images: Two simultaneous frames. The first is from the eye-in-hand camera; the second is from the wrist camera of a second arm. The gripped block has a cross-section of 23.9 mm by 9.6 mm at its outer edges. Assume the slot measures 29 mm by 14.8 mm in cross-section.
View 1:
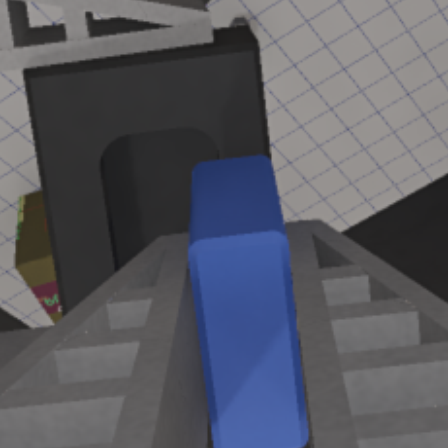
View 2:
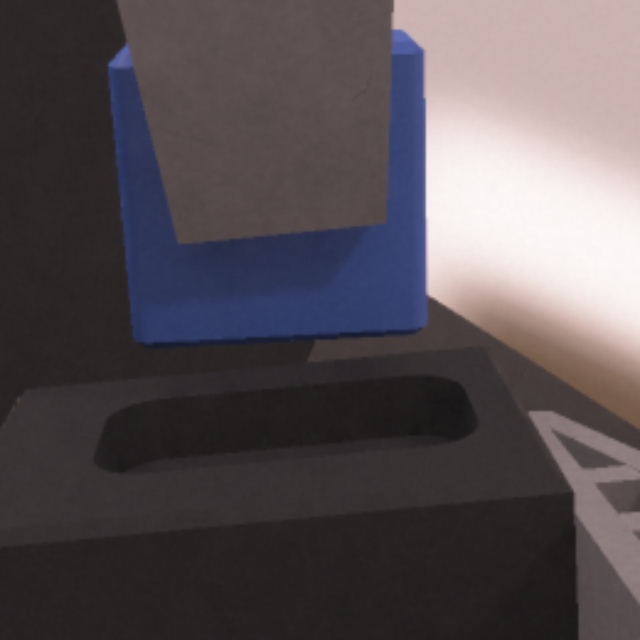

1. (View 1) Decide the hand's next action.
Tilt the gripped block's tail end 3° right and 3° toward the camera, pivoting on its leading end. Shift the gripped block 8.7 mm left. Then slide it straight in.
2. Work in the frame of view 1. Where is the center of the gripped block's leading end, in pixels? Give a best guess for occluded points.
(241, 248)
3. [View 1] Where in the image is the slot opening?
(170, 241)
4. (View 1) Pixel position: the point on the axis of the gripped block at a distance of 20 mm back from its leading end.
(249, 334)
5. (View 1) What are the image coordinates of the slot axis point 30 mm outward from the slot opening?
(172, 360)
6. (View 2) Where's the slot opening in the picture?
(285, 420)
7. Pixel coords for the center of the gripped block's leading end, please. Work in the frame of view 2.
(280, 324)
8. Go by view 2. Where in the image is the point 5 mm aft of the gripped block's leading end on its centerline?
(277, 268)
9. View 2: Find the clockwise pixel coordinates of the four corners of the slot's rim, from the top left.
(111, 403), (455, 371), (488, 440), (85, 478)
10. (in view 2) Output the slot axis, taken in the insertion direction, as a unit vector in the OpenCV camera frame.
[0.09, 0.96, 0.26]
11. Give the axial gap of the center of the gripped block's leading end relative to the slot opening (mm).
5.1 mm
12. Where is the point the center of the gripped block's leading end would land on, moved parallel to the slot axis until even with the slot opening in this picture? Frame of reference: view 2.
(286, 381)
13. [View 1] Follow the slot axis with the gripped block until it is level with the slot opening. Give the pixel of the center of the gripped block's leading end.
(238, 233)
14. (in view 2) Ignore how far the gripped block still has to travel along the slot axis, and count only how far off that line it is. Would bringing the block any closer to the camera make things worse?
No
